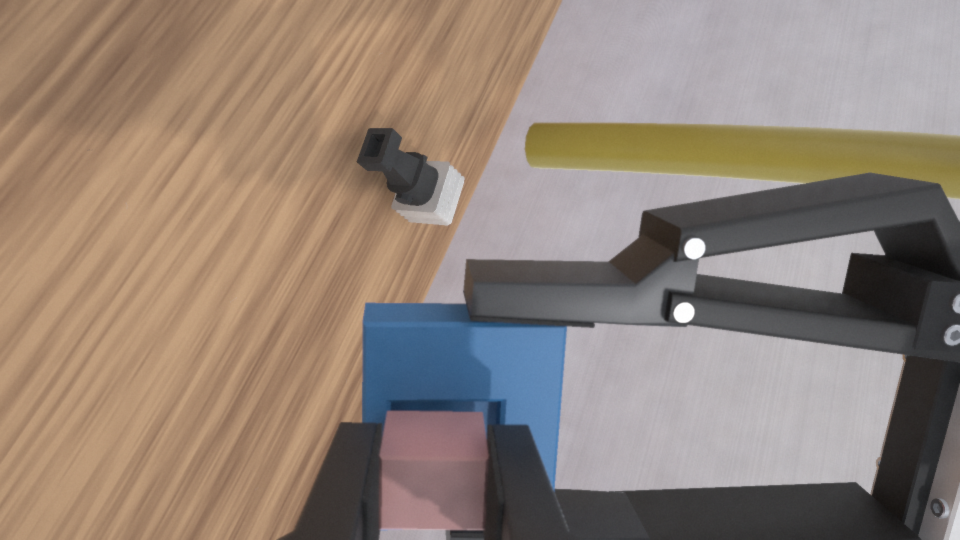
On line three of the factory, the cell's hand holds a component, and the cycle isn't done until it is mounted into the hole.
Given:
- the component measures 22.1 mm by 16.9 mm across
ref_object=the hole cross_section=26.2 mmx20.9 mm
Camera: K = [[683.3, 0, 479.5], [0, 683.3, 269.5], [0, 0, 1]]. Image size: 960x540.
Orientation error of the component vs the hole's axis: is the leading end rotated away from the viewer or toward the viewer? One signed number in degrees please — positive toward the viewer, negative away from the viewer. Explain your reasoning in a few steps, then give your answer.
If it were straight, the component would be seen about 28° from end-on
It's seen about 28° from end-on
Its back end leans 28 - 28 = 0°
=> 0
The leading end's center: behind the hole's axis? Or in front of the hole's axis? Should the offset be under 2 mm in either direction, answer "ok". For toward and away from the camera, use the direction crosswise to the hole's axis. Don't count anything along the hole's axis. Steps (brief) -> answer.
Leading end at [434, 443], hole at [445, 444]
Gap along the axis ≈ 1.2 mm
Pushed straight in, it lands at [433, 440]
Its miss has a component of 5.0 px toward the viewer
Scale that way ≈ 3.8 px/mm
Offset = 5.0 / 3.8 = 1.3 mm
=> ok
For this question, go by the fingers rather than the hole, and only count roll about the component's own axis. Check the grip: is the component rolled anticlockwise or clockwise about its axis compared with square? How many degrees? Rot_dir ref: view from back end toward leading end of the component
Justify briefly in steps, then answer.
Across its leading end, its midline runs from [389, 442] to [478, 443]
Square in the fingers, that would run from [389, 442] to [478, 443]
So it's rolled about 0°
=> 0°
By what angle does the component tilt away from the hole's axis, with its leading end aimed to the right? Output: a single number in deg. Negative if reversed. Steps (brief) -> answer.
Leading end at [434, 443]
20 mm back along its center line: [433, 489]
If it were straight, that would be at [439, 489]
The difference has a component of 5.9 px to the left
At about 4.83 px/mm, that's 5.9 / 4.83 = 1.2 mm
Its back end leans asin(1.2 / 20) = 3° that way, so its leading end points to the right
=> 3
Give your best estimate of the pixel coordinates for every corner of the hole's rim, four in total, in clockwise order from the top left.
[390, 404], [501, 403], [497, 482], [389, 484]
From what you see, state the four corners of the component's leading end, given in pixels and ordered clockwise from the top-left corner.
[390, 412], [479, 413], [477, 473], [389, 472]
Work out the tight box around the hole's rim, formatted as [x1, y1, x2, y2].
[389, 403, 501, 484]
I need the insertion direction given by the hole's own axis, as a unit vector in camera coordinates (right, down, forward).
[-0.12, -0.24, 0.96]
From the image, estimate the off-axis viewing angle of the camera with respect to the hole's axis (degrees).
29°
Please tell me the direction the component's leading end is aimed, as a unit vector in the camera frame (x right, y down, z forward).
[-0.06, -0.24, 0.97]
